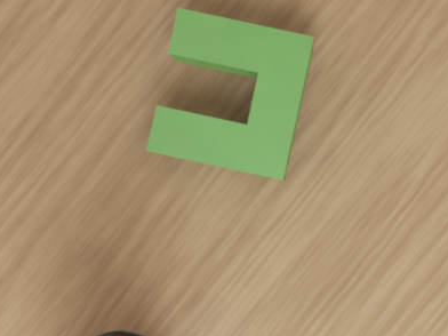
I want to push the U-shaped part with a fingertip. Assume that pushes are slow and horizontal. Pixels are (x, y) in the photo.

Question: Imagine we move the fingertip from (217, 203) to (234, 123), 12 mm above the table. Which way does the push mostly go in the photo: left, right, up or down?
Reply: up

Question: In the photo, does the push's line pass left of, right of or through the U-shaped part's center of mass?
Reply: Through it

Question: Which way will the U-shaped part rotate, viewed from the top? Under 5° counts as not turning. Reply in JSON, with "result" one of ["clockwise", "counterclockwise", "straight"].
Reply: {"result": "straight"}
